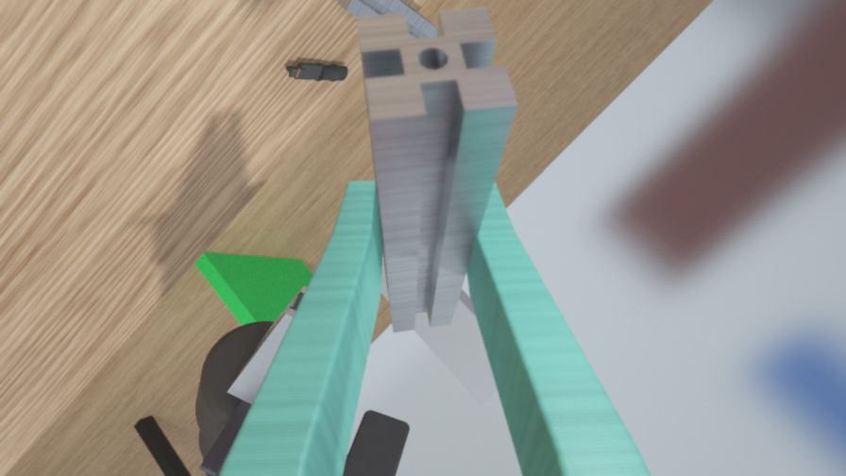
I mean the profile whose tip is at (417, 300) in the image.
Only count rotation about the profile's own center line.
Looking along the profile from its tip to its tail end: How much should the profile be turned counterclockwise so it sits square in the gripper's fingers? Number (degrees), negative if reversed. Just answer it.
7.3
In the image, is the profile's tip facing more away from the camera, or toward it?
Away
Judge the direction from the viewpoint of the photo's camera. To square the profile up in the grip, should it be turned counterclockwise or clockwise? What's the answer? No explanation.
Clockwise
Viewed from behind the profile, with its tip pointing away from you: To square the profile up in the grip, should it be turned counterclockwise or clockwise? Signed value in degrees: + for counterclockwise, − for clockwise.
-7.3
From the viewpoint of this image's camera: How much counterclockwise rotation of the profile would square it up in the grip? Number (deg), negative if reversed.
-7.3
